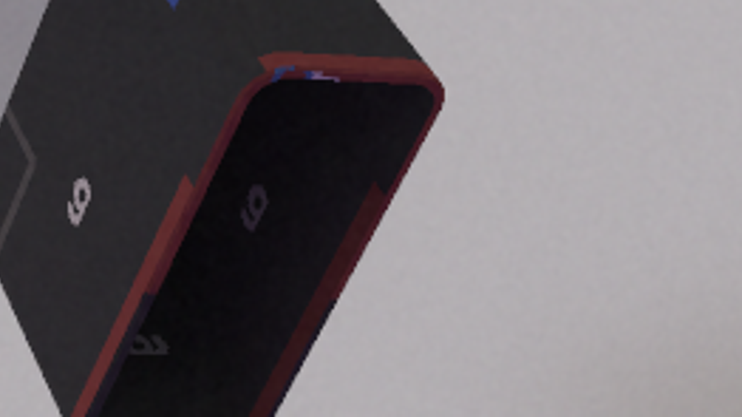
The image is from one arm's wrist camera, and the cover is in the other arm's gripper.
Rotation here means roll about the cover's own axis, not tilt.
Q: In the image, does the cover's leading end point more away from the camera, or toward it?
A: Toward

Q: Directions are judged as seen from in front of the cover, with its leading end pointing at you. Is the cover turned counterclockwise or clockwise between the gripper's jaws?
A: Clockwise

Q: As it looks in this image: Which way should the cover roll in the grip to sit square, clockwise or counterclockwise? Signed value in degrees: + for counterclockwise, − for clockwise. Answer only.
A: 19
